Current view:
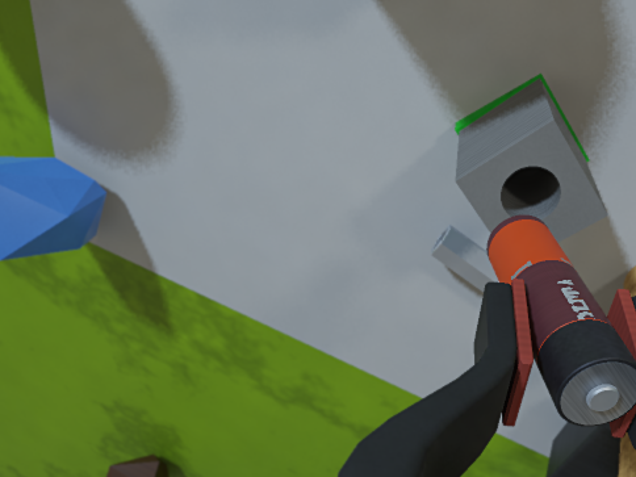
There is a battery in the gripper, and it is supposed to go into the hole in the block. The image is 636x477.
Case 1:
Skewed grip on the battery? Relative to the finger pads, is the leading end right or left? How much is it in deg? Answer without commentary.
Left, 10°
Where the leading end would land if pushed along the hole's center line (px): (513, 201)
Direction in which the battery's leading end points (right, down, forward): [-0.11, -0.59, 0.80]
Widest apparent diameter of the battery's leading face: 66 px
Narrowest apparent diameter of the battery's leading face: 54 px
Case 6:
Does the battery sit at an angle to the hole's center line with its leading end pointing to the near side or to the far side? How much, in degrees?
Near side, 4°
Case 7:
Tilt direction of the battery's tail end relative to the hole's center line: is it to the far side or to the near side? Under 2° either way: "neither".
Far side
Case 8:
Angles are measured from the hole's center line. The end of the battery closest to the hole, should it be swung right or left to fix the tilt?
It should be swung right.
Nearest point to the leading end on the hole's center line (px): (537, 237)
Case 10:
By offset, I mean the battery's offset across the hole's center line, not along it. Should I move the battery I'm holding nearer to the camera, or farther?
I should move it nearer.
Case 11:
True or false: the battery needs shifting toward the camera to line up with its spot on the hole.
True
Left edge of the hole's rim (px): (500, 200)
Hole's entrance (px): (530, 194)
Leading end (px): (518, 243)
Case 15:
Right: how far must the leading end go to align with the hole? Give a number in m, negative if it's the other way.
0.0044
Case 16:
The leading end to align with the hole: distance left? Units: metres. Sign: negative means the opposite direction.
-0.0044
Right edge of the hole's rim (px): (560, 189)
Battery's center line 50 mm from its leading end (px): (601, 395)
